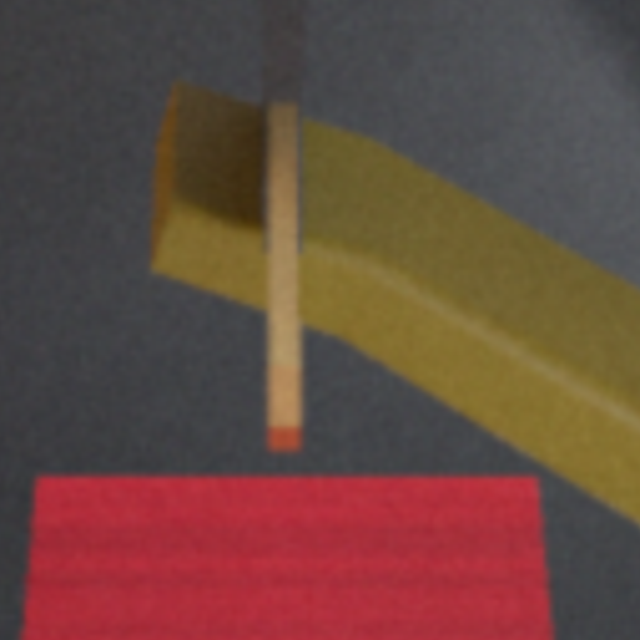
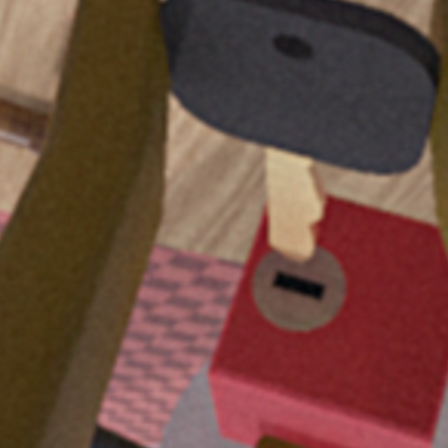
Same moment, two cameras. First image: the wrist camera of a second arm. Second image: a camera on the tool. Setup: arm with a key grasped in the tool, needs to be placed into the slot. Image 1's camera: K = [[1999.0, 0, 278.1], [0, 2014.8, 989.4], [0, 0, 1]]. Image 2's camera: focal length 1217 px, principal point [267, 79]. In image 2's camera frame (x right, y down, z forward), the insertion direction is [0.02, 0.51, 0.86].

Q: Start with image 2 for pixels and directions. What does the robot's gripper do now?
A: It's lined up and straight, so slide it straight in.

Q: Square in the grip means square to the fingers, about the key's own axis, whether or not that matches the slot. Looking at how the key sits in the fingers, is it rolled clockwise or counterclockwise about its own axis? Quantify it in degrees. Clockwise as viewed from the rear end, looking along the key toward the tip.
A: 18° clockwise
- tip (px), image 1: [284, 437]
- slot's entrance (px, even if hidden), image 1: [286, 565]
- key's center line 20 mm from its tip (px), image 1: [283, 234]
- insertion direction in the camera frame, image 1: [0.00, 0.85, -0.53]
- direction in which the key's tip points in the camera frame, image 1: [0.00, 0.85, -0.53]
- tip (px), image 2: [298, 253]
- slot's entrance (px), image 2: [299, 285]
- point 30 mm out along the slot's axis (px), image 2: [299, 190]
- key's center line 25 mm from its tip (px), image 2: [298, 164]
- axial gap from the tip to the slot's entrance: 0.0110 m
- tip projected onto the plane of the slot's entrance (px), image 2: [298, 284]
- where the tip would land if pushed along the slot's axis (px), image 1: [284, 563]
